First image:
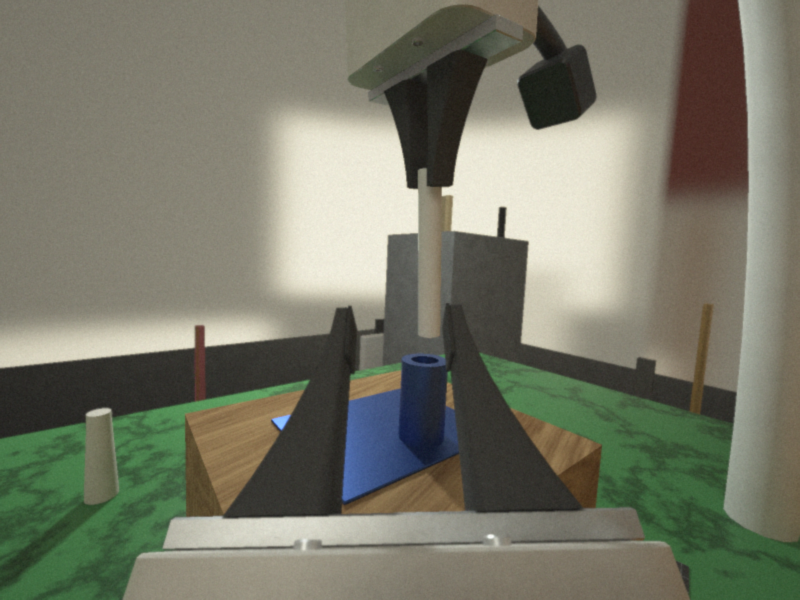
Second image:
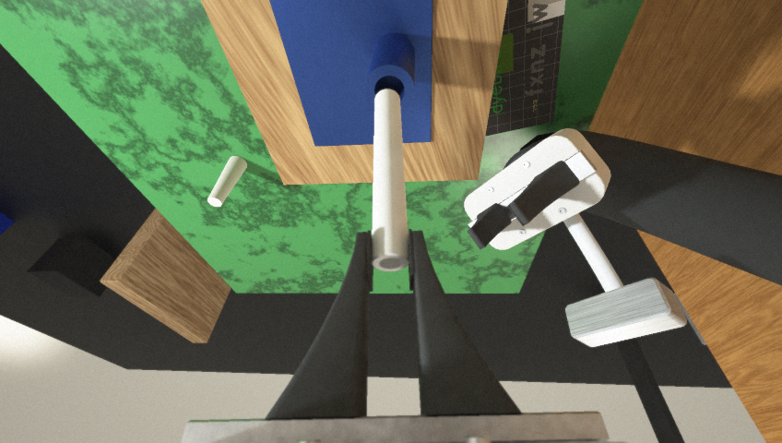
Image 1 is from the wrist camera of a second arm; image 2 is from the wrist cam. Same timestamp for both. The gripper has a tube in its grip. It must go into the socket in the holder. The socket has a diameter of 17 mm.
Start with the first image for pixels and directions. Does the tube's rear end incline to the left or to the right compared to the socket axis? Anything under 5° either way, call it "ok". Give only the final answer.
ok
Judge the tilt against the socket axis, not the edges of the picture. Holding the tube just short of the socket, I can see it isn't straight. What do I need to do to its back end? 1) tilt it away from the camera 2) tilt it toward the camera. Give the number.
1
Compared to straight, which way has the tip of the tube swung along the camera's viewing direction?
Away from the camera
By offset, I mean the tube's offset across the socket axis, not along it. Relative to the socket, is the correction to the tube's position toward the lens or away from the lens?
Toward the lens
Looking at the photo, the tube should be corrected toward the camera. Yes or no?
Yes
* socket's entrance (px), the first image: (425, 359)
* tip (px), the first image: (429, 334)
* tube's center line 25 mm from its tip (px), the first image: (429, 293)
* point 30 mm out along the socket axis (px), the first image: (427, 310)
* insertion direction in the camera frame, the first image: [-0.04, 0.99, 0.09]
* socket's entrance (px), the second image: (389, 90)
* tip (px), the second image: (387, 100)
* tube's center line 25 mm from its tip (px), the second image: (388, 132)
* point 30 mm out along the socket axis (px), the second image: (386, 119)
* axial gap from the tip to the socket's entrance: 15.6 mm
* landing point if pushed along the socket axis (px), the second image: (389, 86)
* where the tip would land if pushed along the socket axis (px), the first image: (427, 359)
